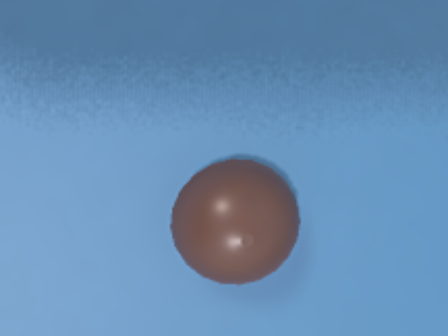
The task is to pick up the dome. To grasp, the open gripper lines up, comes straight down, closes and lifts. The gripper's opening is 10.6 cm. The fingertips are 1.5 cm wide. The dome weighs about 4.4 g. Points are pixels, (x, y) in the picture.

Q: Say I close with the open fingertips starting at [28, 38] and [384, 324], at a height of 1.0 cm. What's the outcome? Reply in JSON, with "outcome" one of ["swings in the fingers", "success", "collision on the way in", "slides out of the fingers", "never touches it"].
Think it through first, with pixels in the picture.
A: Way in: clear.
The fingers overlap it by 0.5 cm from their tips.
They meet a corner or a slope.
That's too steep for friction to hold.
Answer: {"outcome": "slides out of the fingers"}
